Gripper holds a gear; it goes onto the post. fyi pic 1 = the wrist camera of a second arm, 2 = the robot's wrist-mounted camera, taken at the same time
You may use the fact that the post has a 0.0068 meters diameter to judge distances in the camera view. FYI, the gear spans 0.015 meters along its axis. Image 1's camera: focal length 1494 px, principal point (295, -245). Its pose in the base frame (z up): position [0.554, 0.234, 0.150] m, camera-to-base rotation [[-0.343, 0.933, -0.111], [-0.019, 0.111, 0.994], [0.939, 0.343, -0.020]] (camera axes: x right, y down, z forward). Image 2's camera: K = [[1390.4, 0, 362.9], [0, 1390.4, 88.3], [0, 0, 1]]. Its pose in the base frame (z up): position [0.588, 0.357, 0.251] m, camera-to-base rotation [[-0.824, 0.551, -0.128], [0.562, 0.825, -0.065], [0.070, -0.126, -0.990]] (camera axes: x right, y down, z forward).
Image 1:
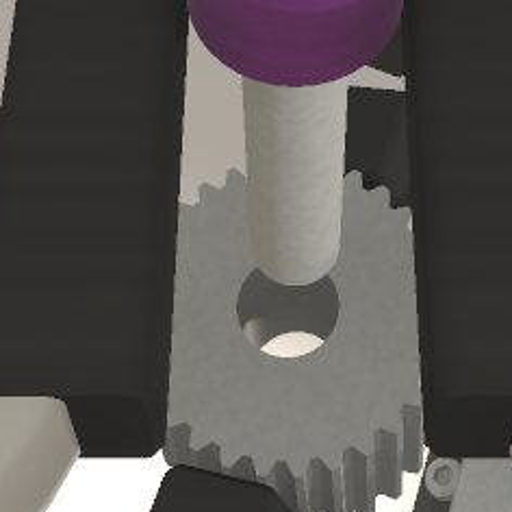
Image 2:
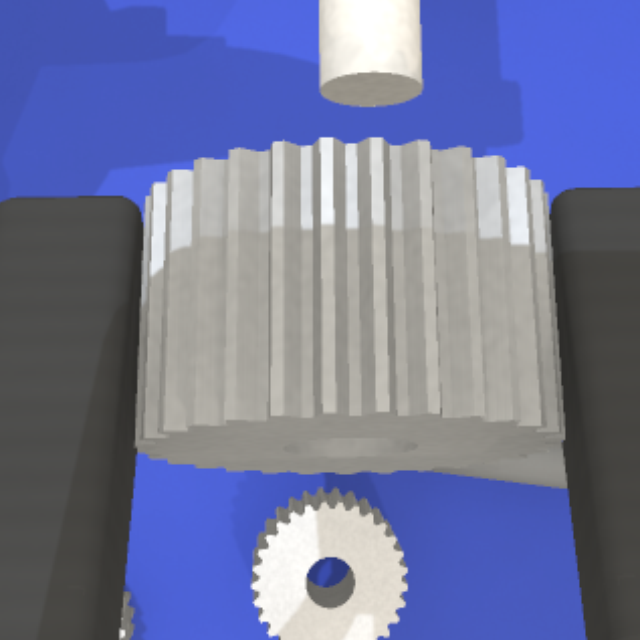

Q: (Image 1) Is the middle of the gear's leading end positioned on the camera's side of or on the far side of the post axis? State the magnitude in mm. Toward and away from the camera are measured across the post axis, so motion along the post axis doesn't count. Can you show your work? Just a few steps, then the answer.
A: Image 1: leading end at (287, 305), post at (295, 241)
Image 2: leading end at (346, 206), post at (371, 89)
Let g be the gap along the axis, d the offset away from image 1's camera, and s the offset to the right in image 1
s ≈ -0.6 mm
In image 1 it looks 4.8 mm out along the axis: 0.41 g - 0.91 d - 0.01 s = 4.8
In image 2 it looks 7.4 mm out along the axis: 0.94 g + 0.12 d - 0.31 s = 7.4
Solving: g = 7.9 mm, d = -1.7 mm
=> 1.7 mm to the camera's side

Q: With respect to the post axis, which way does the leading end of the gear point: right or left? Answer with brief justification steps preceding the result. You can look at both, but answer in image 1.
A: Leading end at (287, 305)
10 mm back along its center line: (293, 355)
If it were straight, that would be at (288, 353)
The difference has a component of 5.2 px right
At about 11.87 px/mm, that's 5.2 / 11.87 = 0.4 mm
Its tail end leans asin(0.4 / 10) = 2° that way, so its leading end points left
=> left

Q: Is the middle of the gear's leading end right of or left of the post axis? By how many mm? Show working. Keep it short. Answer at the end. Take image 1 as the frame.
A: Leading end at (287, 305), post at (295, 241)
Gap along the axis ≈ 7.9 mm
Pushed straight on, it lands at (287, 263)
Its miss has a component of 7.5 px left
Scale that way ≈ 13.19 px/mm
Offset = 7.5 / 13.19 = 0.6 mm
=> 0.6 mm left

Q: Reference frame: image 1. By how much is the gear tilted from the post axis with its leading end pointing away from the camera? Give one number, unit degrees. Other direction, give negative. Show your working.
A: Leading end at (287, 305)
10 mm back along its center line: (293, 355)
If it were straight, that would be at (288, 353)
The difference has a component of 2.1 px towards the camera
At about 12.02 px/mm, that's 2.1 / 12.02 = 0.2 mm
Its tail end leans asin(0.2 / 10) = 1° that way, so its leading end points away from the camera
=> 1

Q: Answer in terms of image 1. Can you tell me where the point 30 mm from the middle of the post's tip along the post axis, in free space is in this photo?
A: (295, 385)

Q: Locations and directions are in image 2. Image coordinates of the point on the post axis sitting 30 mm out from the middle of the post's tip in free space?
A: (382, 568)

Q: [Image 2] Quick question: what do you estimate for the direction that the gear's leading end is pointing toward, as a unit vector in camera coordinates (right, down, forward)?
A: [-0.02, -0.92, 0.38]

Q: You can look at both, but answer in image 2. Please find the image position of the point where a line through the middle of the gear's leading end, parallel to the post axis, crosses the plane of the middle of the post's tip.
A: (344, 90)
